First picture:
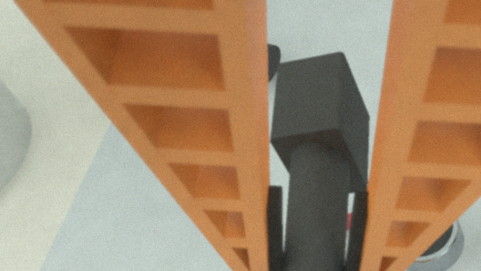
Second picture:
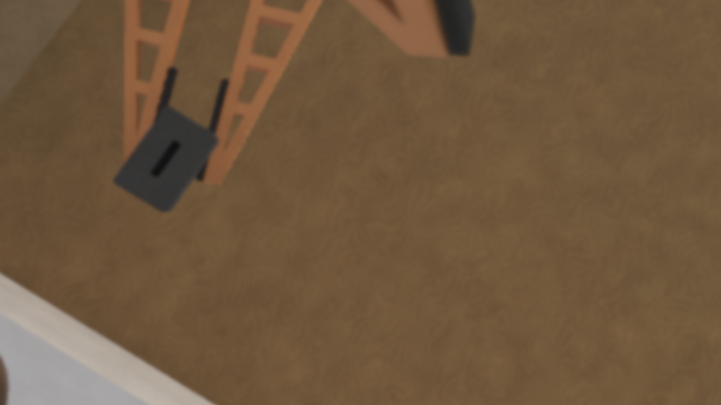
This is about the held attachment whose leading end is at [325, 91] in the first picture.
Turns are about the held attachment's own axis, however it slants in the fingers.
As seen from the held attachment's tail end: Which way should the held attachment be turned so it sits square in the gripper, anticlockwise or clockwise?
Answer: clockwise
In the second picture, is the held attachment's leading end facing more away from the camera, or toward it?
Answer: toward
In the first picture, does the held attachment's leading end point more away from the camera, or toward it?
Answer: away
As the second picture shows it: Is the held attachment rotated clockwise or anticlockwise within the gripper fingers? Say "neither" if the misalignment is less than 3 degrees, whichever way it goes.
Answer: clockwise
